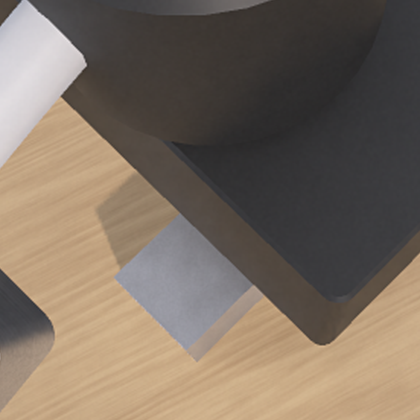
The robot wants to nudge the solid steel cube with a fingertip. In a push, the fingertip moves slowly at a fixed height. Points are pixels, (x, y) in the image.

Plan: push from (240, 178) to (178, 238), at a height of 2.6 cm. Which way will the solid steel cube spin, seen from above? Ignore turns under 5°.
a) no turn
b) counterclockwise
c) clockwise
b
